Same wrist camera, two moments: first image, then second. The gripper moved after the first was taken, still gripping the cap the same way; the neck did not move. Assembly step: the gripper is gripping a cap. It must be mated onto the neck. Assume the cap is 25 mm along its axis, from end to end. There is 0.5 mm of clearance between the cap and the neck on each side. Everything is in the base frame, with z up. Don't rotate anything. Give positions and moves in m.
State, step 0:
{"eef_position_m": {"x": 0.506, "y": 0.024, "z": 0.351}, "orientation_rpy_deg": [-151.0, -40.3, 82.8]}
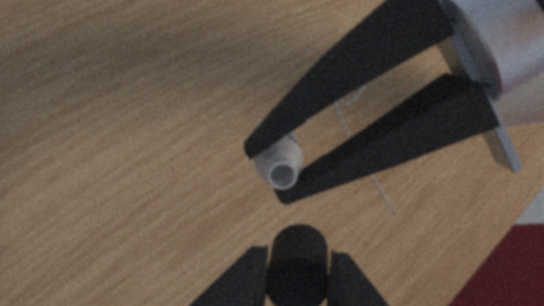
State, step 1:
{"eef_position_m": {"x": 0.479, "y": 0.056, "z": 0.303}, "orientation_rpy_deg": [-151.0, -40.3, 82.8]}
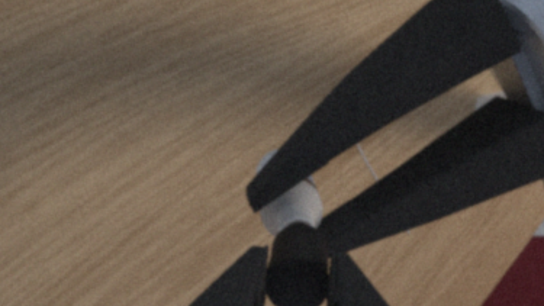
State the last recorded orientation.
[-151.0, -40.3, 82.8]
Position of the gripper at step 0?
{"x": 0.506, "y": 0.024, "z": 0.351}
